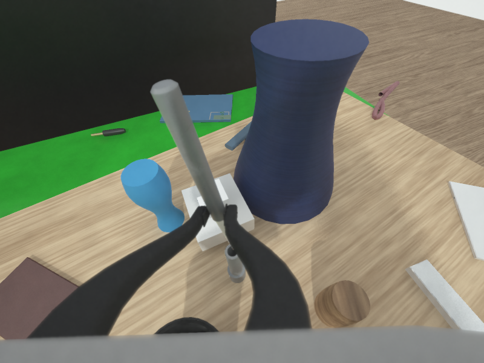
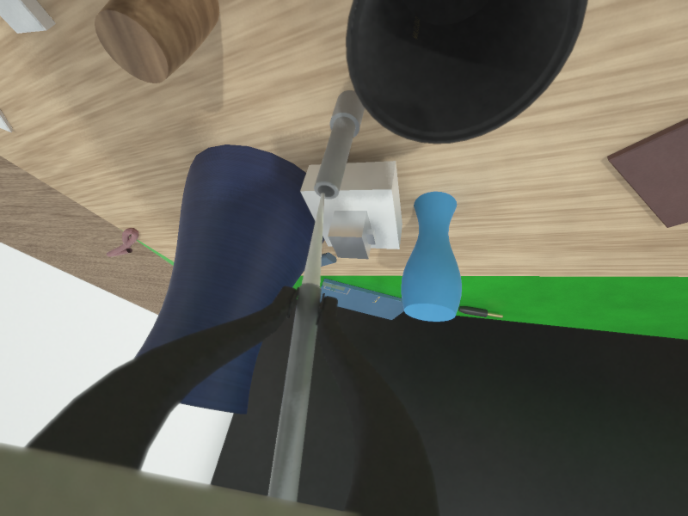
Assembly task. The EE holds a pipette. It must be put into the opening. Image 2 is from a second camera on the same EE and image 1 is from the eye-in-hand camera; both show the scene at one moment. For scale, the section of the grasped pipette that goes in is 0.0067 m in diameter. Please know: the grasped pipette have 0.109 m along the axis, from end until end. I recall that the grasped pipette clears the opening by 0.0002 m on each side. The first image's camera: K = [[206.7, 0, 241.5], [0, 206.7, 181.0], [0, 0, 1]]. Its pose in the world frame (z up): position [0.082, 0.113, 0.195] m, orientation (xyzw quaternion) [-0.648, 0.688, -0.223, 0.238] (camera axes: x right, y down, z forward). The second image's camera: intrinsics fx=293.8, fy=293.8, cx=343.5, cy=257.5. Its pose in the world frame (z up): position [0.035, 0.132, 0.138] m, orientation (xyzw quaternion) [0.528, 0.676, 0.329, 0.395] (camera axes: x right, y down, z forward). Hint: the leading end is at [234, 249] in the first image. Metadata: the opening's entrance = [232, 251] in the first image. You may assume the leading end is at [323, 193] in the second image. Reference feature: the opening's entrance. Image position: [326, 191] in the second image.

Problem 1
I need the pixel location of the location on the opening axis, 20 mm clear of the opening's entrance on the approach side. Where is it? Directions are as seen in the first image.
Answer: [230, 239]

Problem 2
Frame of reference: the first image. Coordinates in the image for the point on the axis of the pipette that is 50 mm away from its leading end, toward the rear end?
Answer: [215, 205]

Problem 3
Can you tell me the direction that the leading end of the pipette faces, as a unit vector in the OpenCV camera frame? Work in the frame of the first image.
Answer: [0.16, 0.67, 0.73]

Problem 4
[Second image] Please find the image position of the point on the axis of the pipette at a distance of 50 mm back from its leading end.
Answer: [307, 312]

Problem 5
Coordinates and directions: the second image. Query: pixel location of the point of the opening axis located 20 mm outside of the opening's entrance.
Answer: [314, 230]

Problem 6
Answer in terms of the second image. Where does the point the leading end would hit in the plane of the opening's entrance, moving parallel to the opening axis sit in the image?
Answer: [323, 192]

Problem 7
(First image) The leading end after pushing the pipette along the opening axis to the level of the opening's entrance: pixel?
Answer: [234, 249]

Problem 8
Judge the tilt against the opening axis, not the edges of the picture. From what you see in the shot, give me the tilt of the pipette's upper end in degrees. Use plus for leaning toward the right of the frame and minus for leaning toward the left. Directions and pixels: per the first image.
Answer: -6°

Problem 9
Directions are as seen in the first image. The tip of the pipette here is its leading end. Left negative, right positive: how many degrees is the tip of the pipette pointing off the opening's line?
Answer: 6°

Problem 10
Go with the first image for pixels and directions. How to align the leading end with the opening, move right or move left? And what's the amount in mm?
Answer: left, 1 mm

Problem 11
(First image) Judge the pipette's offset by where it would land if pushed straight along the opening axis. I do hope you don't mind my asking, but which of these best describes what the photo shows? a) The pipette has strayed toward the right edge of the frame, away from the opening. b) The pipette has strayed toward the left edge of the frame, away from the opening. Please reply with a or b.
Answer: a

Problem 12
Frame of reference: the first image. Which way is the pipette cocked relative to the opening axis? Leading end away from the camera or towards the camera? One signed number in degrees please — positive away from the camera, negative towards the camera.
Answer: -6

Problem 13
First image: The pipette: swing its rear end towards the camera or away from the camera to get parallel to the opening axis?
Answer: towards

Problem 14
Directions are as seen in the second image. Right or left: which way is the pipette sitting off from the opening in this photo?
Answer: left

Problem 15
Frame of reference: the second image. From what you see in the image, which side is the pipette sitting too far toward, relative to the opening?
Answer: The left
